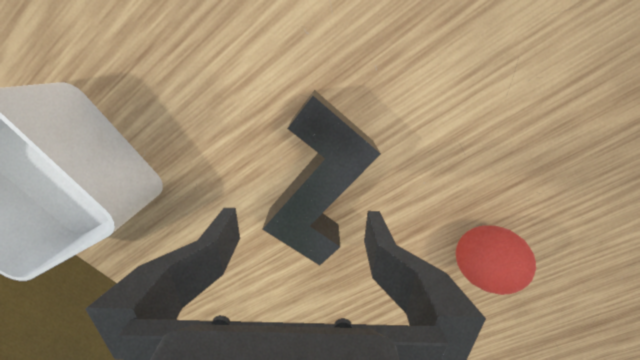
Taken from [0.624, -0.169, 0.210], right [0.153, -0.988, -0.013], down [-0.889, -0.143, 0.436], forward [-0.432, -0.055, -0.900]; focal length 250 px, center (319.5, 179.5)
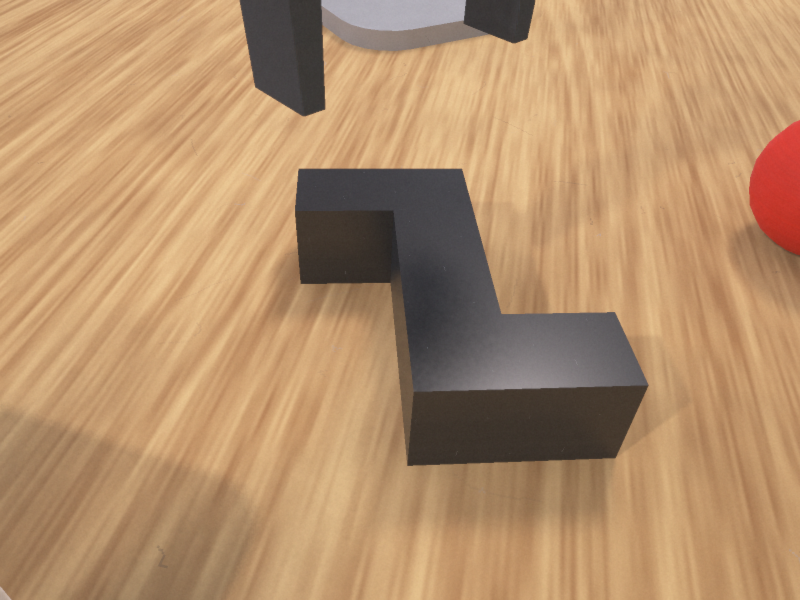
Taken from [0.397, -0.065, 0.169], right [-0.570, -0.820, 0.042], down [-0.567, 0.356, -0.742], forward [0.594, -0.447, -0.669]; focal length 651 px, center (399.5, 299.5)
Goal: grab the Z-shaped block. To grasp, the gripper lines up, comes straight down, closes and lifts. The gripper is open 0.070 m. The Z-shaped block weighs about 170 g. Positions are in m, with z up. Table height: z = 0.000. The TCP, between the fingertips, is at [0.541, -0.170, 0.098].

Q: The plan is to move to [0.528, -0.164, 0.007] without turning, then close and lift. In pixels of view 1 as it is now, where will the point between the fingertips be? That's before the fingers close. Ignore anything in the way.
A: [301, 175]

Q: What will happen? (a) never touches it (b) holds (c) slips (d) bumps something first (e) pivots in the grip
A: d

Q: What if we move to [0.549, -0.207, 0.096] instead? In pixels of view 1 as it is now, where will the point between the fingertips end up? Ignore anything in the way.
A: [370, 220]

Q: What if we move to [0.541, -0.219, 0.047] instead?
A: [372, 192]

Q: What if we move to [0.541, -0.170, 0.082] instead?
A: [303, 209]

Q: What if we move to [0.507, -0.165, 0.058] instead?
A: [294, 229]

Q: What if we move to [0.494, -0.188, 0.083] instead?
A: [321, 272]

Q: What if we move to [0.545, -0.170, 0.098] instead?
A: [302, 219]

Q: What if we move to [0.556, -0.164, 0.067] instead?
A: [299, 175]

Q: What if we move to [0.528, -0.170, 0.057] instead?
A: [304, 206]
